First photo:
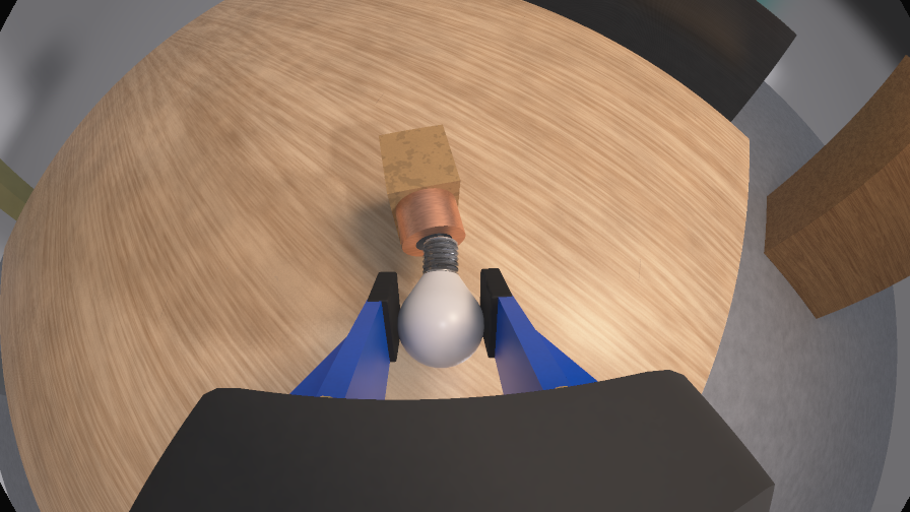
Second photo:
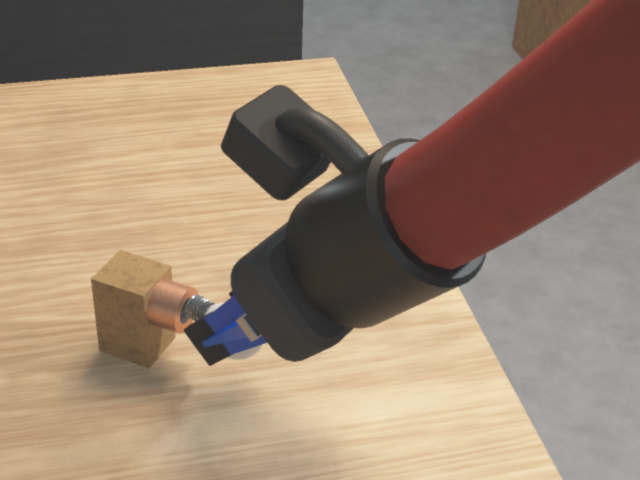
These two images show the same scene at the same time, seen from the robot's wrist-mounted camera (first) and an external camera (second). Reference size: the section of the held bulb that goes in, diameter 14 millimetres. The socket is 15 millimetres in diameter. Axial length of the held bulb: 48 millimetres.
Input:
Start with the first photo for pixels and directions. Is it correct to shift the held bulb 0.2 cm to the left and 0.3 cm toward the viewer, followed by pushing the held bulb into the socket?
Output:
No. That move goes the wrong way. Swing the held bulb's rear end 13 deg to the right, pivoting on its leading end. Shift the held bulb 0.2 cm to the left and 0.3 cm away from the viewer. Then guide it straight in.
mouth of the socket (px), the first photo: (434, 242)
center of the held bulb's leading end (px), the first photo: (440, 243)
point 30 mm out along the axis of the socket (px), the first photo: (451, 313)
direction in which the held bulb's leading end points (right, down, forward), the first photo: [-0.02, -0.92, 0.39]
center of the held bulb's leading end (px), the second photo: (192, 305)
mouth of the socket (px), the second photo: (186, 310)
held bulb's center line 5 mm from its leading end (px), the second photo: (199, 309)
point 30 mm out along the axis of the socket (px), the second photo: (236, 326)
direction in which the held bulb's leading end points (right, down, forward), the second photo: [-0.80, -0.38, 0.46]
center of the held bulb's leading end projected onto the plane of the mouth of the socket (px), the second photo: (188, 304)
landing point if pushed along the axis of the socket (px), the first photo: (439, 238)
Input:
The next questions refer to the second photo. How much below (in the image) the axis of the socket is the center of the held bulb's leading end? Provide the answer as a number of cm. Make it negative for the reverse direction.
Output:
-0.4
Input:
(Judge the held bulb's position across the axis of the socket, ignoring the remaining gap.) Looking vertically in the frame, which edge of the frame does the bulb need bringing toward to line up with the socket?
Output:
The bottom edge
